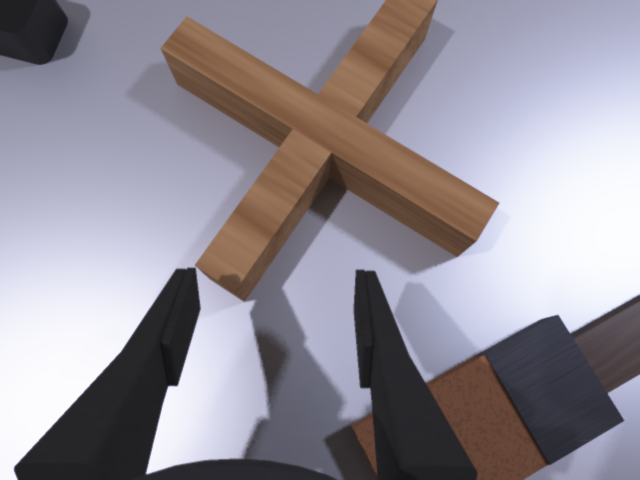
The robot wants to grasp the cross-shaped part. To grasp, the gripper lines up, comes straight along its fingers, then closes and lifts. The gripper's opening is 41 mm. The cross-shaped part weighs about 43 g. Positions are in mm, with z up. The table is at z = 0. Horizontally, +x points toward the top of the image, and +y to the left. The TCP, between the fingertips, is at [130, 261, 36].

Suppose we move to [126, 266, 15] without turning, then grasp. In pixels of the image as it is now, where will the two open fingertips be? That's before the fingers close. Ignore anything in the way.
[196, 311] and [334, 313]

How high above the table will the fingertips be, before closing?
15 mm

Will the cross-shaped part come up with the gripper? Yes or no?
No

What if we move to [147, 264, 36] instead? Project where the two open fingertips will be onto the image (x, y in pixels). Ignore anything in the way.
[192, 225] and [343, 227]

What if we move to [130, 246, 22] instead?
[259, 295] and [401, 297]
